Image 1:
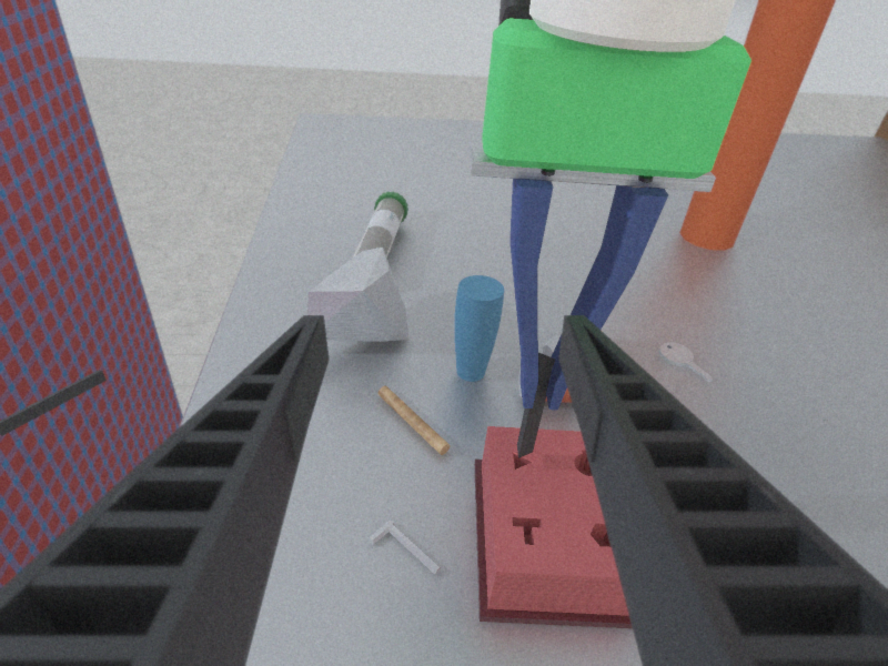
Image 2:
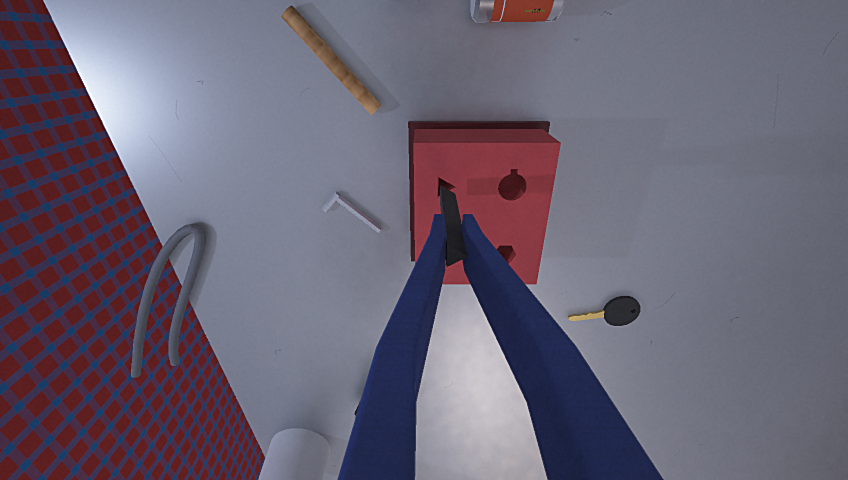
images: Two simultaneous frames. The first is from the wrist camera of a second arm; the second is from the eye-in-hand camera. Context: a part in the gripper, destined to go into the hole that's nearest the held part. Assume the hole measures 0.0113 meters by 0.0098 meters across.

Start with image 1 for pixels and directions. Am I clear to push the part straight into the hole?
Yes. It's lined up and straight, so guide it straight in.
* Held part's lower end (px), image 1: (522, 451)
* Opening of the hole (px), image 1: (520, 460)
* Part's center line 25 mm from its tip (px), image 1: (530, 418)
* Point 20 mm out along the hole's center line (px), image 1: (525, 435)
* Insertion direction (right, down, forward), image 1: [-0.06, 0.79, 0.61]
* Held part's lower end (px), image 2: (445, 193)
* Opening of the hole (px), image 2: (444, 187)
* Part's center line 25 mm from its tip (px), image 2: (447, 212)
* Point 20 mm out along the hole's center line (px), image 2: (446, 201)
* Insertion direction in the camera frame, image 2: [0.00, -0.47, 0.88]
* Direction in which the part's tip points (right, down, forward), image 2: [0.00, -0.47, 0.88]
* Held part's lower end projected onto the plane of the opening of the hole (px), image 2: (444, 188)
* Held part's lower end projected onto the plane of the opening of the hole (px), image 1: (520, 461)
